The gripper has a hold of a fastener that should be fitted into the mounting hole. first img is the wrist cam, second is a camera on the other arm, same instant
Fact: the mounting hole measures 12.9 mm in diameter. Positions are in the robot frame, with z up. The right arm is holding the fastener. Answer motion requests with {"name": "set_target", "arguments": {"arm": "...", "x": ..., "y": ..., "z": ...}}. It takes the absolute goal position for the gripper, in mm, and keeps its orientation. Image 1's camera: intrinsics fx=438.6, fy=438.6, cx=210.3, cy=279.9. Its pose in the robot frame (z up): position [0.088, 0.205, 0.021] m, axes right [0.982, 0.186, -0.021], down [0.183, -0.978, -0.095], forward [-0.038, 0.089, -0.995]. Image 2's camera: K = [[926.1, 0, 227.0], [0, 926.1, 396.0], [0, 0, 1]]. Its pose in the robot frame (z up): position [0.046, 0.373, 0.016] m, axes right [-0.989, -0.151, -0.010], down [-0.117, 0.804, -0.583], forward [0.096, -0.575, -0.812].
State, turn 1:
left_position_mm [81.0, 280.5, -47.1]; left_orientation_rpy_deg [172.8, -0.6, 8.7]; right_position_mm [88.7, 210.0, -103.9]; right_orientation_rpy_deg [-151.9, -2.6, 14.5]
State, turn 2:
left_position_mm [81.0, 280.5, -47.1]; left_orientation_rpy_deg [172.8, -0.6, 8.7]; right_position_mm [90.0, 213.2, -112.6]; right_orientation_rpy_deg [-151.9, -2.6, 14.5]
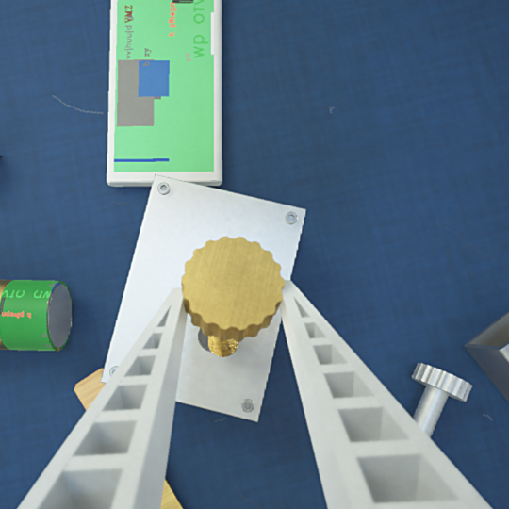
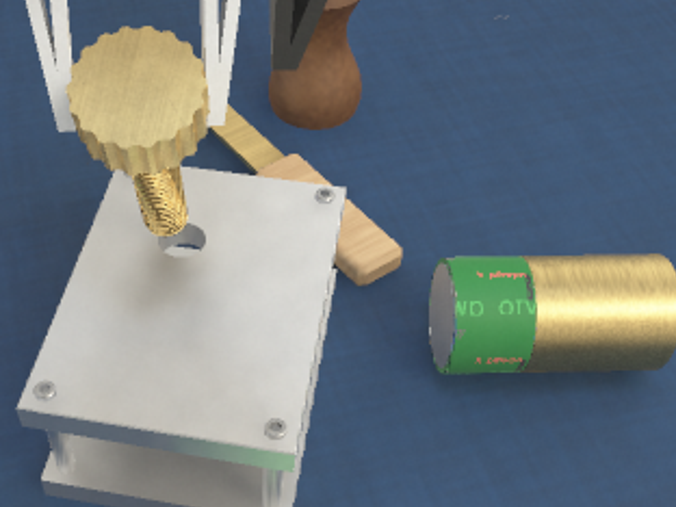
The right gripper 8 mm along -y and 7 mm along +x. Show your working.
Now at [90.0, 213.2, -112.6]
Move by [7.0, -8.0, 0.0]
x: 90.0 + 7.0 = 97.0
y: 213.2 - 8.0 = 205.2
z: -112.6 + 0.0 = -112.6
Final answer: {"name": "set_target", "arguments": {"arm": "right", "x": 97.0, "y": 205.2, "z": -112.6}}

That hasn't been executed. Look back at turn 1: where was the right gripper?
[88.7, 210.0, -103.9]
